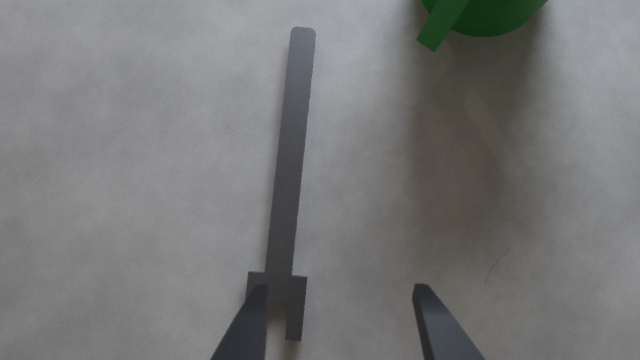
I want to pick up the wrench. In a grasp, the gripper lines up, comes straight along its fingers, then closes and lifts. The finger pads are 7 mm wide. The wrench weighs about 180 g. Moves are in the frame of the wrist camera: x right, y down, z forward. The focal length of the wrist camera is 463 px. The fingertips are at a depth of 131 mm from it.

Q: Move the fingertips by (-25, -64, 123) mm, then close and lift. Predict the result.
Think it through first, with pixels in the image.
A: Open fingertips: (247, 121) and (322, 121)
Their height above the table: 9 mm
Way in: clear.
The fingers overlap it by 2 mm from their tips.
Width at the pads: 13 mm
Once gripped, the pads press on it head-on.
Weight: about 180 g
Center of mass: (287, 191)
The pads can hold that.
Answer: It's held firmly, and lifts cleanly.

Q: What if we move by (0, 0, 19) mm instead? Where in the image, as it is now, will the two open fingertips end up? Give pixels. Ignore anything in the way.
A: (275, 276) and (401, 276)

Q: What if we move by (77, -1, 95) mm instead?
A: (448, 242) and (531, 242)
